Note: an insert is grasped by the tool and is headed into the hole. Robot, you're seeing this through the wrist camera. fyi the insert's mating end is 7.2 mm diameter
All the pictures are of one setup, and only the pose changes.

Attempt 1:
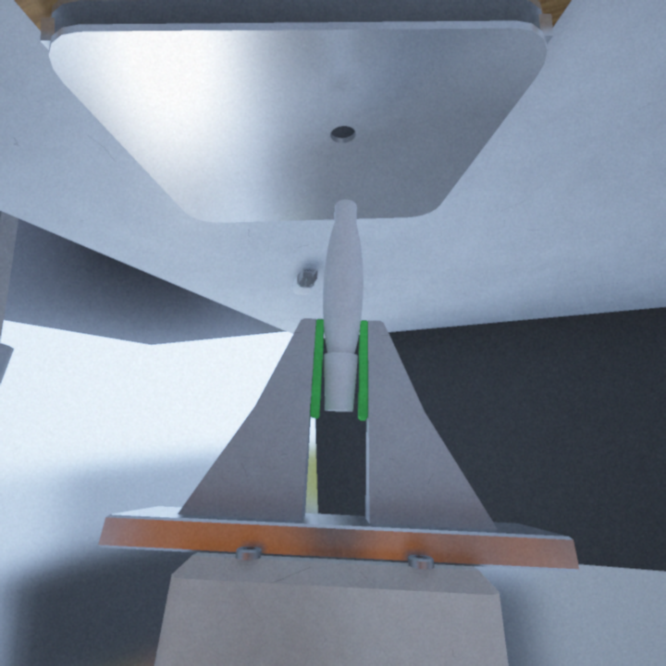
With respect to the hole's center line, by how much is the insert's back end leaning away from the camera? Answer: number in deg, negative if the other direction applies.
-11

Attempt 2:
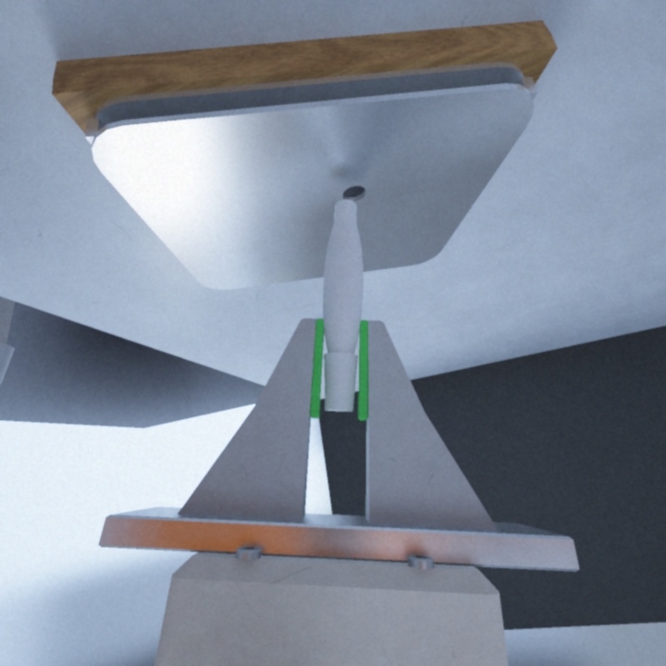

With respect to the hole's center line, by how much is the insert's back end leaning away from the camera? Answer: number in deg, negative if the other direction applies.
-2

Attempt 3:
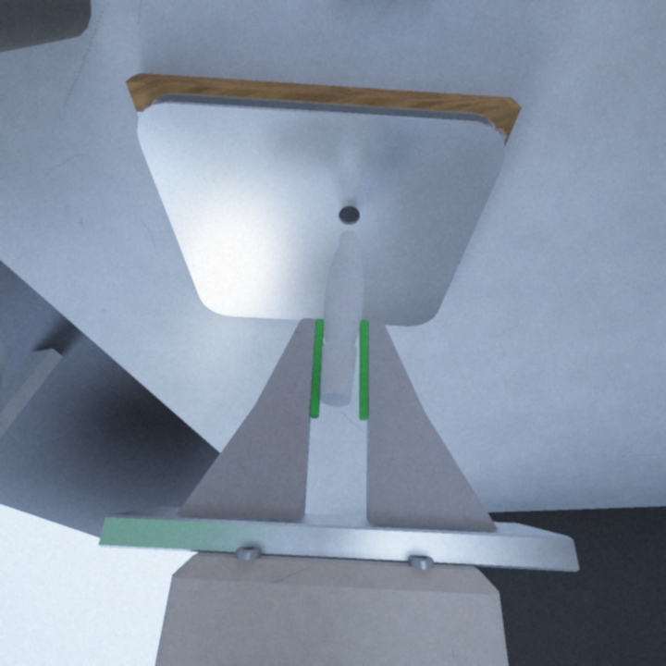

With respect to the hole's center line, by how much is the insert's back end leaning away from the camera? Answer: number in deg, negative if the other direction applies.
0

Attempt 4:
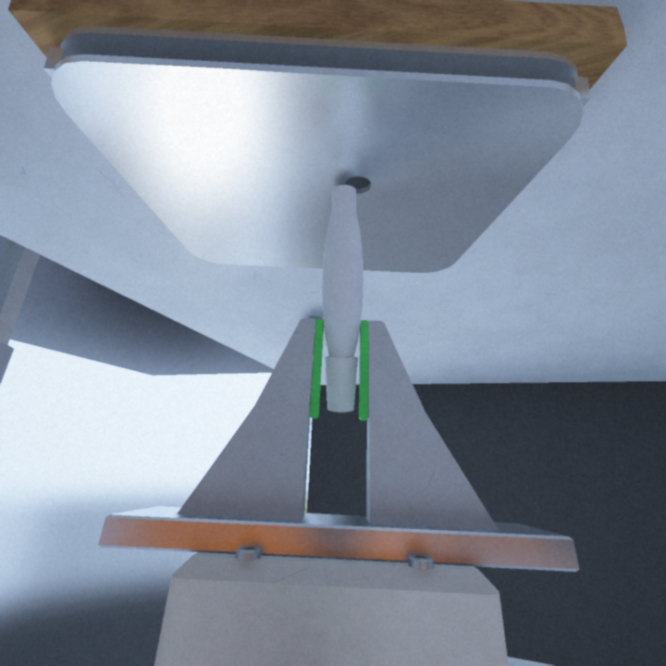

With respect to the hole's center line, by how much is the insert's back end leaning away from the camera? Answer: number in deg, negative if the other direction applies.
11

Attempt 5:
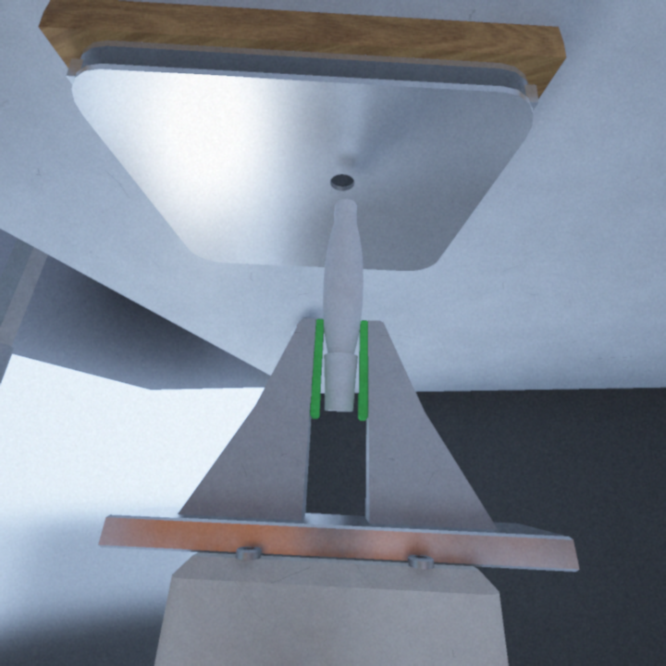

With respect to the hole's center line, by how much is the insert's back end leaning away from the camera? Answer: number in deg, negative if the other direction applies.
0
